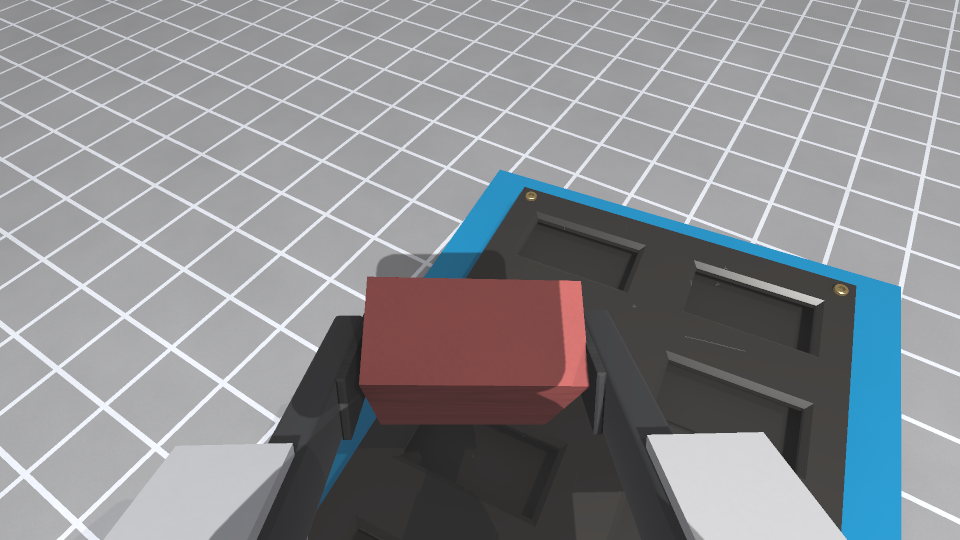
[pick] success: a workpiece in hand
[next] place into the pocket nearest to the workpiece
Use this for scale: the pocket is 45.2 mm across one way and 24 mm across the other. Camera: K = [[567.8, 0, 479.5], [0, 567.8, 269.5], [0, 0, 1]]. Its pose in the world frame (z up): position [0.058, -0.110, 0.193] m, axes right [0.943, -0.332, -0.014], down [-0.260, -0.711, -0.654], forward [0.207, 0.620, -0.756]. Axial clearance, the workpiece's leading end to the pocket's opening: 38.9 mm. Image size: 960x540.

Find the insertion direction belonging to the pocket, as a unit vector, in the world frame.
[0.00, 0.00, -1.00]

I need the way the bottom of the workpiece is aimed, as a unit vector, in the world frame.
[0.01, 0.31, -0.95]

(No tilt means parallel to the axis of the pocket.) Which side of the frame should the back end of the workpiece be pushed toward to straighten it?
Left

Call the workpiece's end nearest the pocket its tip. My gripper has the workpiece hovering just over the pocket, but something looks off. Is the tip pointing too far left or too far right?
Too far left.

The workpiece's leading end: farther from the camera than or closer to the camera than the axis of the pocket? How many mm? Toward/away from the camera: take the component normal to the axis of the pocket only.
1.7 mm farther

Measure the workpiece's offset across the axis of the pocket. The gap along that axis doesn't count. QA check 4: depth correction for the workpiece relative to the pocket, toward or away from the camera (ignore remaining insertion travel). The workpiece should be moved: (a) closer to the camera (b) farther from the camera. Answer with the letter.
a

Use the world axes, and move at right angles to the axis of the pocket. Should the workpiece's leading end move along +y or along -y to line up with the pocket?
-y

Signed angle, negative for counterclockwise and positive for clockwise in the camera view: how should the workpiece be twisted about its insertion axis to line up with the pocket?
27°

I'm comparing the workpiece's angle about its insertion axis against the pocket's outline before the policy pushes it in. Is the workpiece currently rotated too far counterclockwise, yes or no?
Yes.

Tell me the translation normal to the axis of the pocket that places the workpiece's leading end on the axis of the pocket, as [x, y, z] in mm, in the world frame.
[3.0, -2.6, 0.0]

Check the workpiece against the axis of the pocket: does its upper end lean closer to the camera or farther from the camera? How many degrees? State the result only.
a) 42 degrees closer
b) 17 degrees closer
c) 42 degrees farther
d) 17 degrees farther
b

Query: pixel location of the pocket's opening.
(479, 449)

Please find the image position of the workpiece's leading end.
(463, 383)

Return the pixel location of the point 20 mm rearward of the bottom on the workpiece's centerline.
(467, 365)

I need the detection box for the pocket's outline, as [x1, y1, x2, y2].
[398, 391, 560, 517]

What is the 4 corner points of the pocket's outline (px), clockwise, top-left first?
(434, 391), (560, 446), (531, 517), (398, 453)

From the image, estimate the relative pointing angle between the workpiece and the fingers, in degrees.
44

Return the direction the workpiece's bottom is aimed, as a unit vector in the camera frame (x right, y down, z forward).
[-0.08, 0.40, 0.91]

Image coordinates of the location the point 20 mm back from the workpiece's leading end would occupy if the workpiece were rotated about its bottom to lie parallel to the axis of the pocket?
(460, 341)

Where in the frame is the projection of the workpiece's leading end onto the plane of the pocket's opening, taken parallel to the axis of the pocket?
(468, 445)
